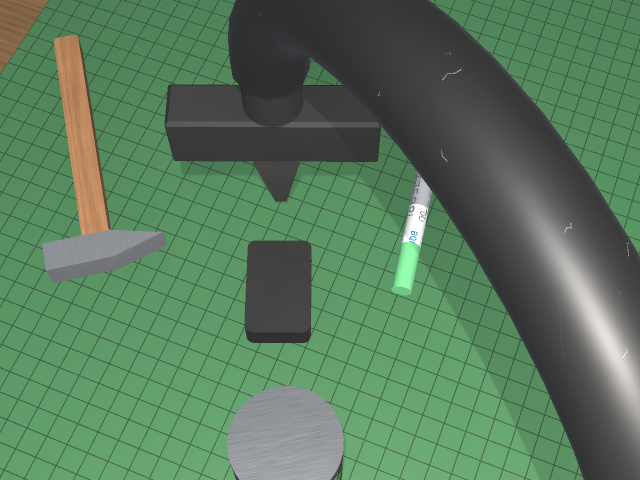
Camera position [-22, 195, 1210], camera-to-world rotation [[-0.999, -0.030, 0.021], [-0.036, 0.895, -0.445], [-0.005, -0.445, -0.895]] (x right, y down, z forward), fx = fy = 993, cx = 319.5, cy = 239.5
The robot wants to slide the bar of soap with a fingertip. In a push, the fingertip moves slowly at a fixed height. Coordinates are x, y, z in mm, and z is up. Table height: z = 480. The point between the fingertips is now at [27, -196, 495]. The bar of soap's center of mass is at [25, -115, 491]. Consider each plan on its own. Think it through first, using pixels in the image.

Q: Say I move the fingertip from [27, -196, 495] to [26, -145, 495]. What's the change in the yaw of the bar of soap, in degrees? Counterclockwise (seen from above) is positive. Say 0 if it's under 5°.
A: Center of mass: [279, 291]
Path: [281, 199] to [279, 255]
The line of the push goes through the center of mass.
That leaves almost no lever to turn it.
Answer: 0

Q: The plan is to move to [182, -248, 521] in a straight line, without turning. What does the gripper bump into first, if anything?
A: Path of the gripper's tip: [281, 199] to [95, 123]
Height above the table: 15 mm to 41 mm
Nothing is in the way.
Answer: Nothing

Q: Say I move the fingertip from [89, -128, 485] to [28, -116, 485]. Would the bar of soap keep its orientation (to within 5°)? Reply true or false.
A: Center of mass: [279, 291]
Path: [200, 277] to [275, 294]
The line of the push goes through the center of mass.
That leaves almost no lever to turn it.
Answer: true

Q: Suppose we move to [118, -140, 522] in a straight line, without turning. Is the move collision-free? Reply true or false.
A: Path of the gripper's tip: [281, 199] to [158, 242]
Height above the table: 15 mm to 42 mm
Nothing is in the way.
Answer: true

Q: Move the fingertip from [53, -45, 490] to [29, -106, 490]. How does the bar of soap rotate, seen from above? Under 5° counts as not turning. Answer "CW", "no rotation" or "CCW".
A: Center of mass: [279, 291]
Path: [236, 376] to [272, 303]
Looking along the push, its line passes 1 mm left of the center of mass.
That leaves almost no lever to turn it.
Answer: no rotation

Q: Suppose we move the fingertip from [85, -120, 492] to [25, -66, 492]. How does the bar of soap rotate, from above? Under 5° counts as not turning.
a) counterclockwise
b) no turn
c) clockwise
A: Center of mass: [279, 291]
Path: [203, 283] to [275, 349]
Looking along the push, its line passes 37 mm right of the center of mass.
Pushing on the right turns it counterclockwise.
Answer: a
